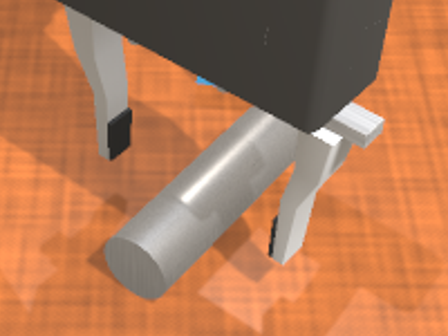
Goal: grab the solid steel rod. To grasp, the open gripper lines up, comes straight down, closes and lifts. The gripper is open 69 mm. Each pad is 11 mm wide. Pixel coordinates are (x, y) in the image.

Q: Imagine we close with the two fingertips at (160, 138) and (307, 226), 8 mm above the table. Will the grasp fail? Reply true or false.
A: false
